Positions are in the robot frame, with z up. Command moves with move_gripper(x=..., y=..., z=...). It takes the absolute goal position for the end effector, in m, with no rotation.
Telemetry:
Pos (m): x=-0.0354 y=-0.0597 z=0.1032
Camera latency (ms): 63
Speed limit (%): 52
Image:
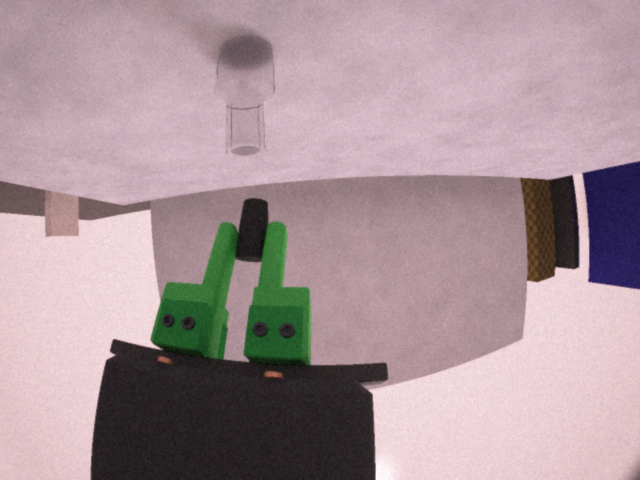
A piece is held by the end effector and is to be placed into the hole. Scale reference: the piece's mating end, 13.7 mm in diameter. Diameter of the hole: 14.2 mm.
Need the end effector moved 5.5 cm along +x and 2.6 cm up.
move_gripper(x=0.0196, y=-0.0597, z=0.1292)
